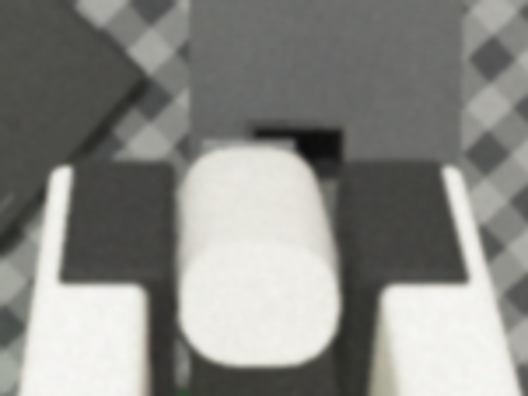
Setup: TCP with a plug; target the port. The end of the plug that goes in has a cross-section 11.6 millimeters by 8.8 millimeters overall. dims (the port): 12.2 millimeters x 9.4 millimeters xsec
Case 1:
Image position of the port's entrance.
(299, 153)
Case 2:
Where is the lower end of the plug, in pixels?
(247, 165)
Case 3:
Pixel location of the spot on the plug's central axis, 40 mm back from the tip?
(256, 279)
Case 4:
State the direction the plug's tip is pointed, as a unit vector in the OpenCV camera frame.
[0.02, -0.08, 1.00]
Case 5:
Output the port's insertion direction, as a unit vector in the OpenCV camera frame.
[0.01, -0.11, 0.99]
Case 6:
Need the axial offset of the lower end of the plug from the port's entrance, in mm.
7.0 mm
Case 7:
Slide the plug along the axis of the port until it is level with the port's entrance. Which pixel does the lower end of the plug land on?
(245, 150)
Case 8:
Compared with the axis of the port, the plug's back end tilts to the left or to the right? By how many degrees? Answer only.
0°
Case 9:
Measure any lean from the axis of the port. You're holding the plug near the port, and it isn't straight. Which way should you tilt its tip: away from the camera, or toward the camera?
toward
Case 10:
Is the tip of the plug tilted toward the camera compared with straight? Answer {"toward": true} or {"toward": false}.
{"toward": false}
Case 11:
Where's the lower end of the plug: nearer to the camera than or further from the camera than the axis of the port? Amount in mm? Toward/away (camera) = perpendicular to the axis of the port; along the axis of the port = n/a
nearer, 1.9 mm
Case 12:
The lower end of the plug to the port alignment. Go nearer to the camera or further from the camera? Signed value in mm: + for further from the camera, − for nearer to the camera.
1.9
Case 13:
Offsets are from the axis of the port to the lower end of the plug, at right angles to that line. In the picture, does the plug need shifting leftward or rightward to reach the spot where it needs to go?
It needs shifting rightward.
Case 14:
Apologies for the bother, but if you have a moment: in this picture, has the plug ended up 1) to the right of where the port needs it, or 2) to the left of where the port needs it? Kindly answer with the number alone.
2
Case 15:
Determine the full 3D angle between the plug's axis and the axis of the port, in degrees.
2°
